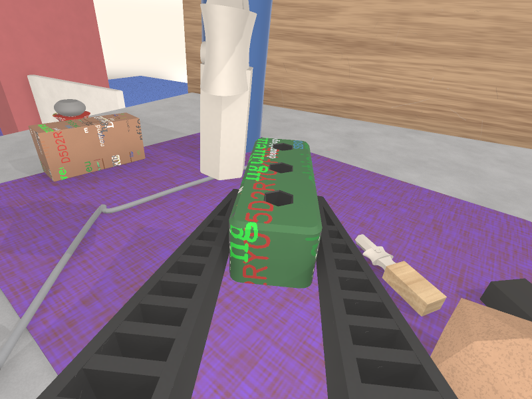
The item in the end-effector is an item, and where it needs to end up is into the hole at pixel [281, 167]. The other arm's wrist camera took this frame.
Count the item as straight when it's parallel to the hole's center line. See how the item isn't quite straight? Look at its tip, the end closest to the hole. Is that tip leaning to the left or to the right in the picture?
Left

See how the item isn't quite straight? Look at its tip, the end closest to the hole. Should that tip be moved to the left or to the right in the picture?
Right

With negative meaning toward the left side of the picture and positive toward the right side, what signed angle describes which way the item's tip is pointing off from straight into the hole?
-4°

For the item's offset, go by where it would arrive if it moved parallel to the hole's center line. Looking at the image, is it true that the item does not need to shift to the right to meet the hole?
No

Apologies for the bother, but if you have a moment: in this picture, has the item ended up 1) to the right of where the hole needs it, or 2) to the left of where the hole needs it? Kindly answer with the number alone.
2

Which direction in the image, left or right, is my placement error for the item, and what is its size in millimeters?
Left, 16 mm

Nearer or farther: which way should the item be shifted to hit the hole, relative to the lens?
Farther

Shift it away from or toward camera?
Away
